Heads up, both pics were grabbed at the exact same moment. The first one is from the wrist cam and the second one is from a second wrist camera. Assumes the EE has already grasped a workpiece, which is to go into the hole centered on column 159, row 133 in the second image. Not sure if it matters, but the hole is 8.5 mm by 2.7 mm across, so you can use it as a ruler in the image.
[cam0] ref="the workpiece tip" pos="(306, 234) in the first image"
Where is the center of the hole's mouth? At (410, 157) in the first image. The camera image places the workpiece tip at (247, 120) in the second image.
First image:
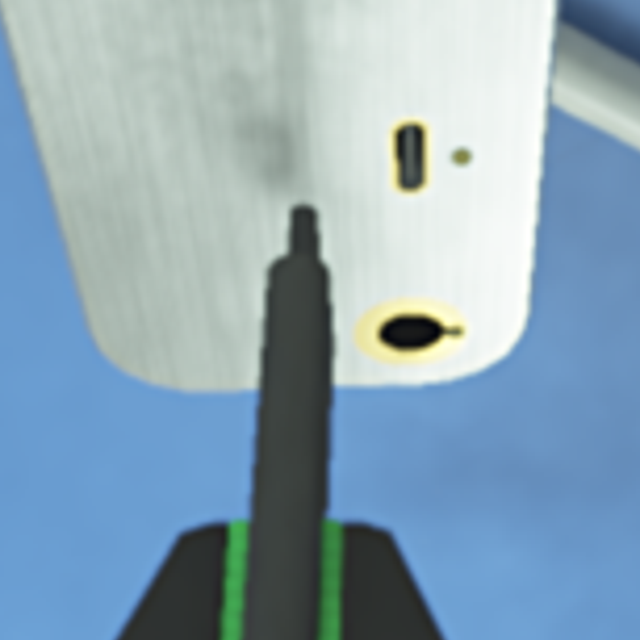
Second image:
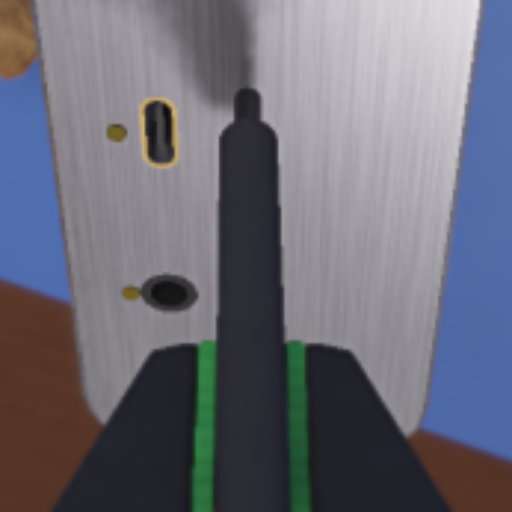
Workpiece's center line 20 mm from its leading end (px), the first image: (294, 440)
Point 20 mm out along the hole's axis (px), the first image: (424, 357)
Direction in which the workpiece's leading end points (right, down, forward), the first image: [-0.02, -0.84, 0.54]
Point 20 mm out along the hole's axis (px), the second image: (135, 291)
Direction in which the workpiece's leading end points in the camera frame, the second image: [-0.01, -0.64, 0.77]
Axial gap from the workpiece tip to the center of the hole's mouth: 3.3 mm
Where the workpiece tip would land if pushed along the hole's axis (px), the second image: (249, 96)
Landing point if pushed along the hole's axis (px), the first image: (305, 203)
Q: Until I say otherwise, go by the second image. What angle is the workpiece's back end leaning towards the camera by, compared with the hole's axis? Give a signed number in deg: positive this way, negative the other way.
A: 1
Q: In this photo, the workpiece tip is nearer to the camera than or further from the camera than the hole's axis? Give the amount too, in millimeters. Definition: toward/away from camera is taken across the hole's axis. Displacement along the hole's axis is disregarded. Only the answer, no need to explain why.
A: 6.1 mm nearer
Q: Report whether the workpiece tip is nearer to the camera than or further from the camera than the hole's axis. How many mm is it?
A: 6.1 mm nearer
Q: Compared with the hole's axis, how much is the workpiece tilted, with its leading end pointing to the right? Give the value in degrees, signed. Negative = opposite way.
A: -3
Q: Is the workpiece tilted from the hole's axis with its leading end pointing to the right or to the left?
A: Left
